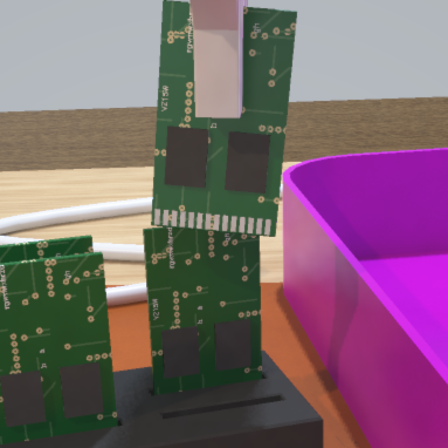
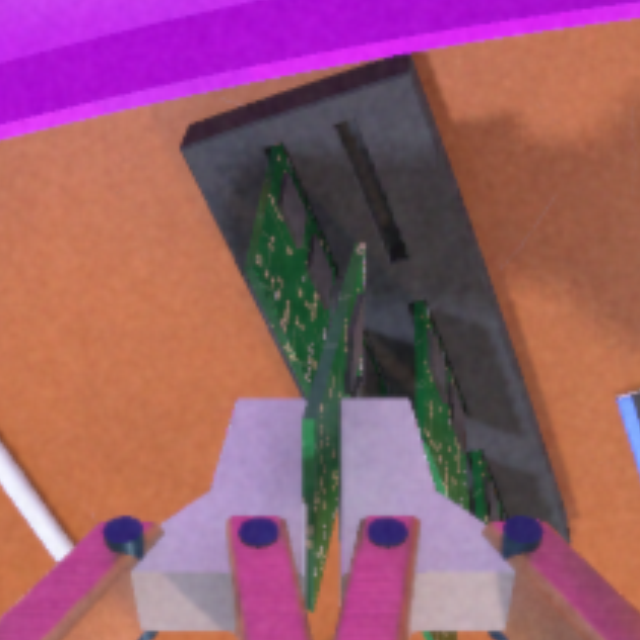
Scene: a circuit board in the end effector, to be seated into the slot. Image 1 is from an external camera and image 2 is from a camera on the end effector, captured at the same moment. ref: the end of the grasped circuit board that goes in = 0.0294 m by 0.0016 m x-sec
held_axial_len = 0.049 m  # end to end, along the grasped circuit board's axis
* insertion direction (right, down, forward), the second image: [0.05, -0.61, 0.79]
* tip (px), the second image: (358, 328)
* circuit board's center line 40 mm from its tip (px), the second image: (320, 477)
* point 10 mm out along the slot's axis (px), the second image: (372, 218)
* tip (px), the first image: (213, 230)
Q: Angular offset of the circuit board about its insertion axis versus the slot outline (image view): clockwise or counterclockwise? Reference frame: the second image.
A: clockwise
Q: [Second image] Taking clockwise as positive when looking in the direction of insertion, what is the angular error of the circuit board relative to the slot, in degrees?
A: 21°
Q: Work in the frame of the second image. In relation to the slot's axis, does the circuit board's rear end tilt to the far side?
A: no
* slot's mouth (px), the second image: (373, 193)
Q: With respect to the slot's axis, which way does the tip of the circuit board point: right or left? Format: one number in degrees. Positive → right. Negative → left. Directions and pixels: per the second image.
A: 5
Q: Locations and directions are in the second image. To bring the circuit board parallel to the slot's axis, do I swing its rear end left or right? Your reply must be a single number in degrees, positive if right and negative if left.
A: 5
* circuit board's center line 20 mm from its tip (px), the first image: (219, 143)
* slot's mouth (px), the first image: (223, 405)
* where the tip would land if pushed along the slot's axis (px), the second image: (364, 198)
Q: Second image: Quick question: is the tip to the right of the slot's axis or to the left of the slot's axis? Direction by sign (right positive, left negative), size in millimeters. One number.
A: -1.5
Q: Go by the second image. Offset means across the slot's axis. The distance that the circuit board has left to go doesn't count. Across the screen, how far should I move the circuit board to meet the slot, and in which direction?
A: 1.5 mm to the right
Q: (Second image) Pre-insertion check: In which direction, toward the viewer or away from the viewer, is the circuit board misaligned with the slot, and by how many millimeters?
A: Away from the viewer, 1.1 mm
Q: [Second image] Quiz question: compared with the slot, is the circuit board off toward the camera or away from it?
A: Away from it
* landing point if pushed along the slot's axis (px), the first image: (219, 402)
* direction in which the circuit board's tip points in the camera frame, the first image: [-0.07, 0.93, 0.37]
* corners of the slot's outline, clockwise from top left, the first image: (161, 412), (279, 393), (284, 399), (164, 418)
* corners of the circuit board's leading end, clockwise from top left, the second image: (355, 242), (366, 243), (360, 408), (350, 407)
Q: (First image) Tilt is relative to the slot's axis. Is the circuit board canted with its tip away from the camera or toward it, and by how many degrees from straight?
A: Tip toward the camera, 5°
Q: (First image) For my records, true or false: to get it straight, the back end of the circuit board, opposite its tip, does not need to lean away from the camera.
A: True
